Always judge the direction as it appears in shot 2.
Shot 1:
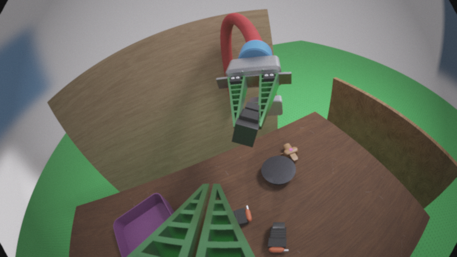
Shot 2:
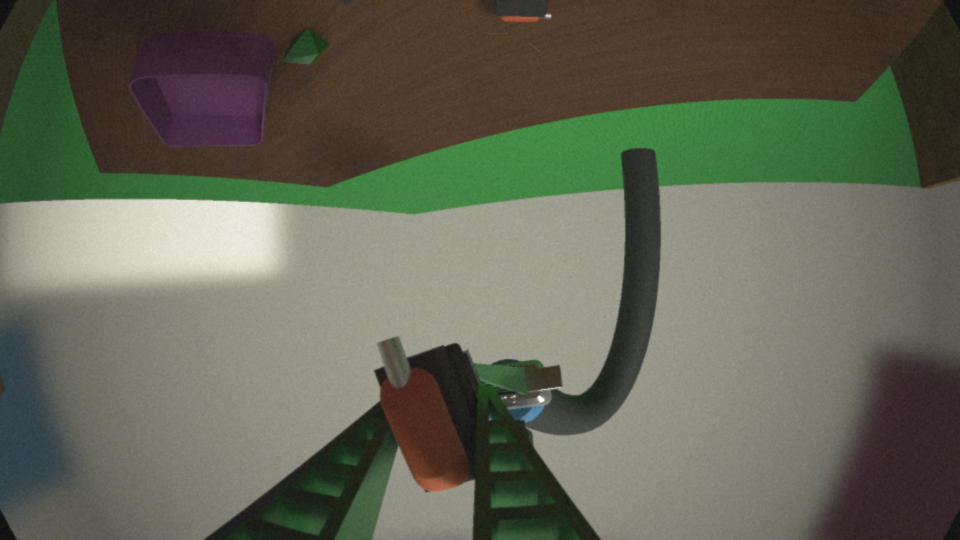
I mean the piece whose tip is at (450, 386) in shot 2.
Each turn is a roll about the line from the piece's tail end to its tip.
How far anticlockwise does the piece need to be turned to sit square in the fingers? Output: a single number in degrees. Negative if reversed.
-19
